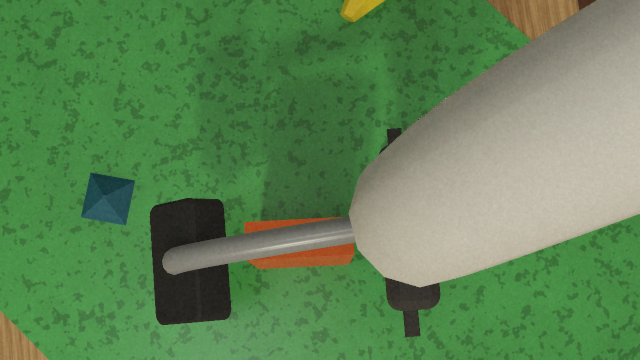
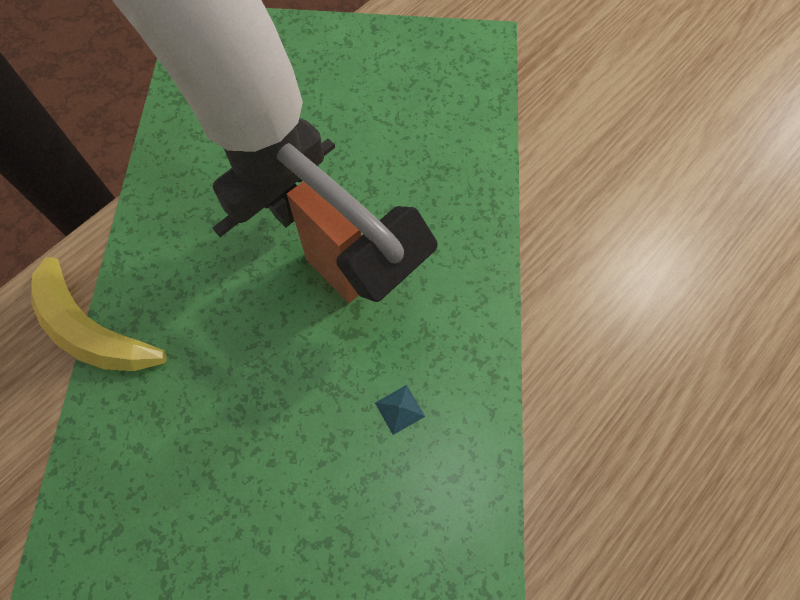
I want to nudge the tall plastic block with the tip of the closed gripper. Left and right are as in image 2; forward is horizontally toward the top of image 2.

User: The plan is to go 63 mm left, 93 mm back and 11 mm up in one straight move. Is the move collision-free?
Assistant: Yes.
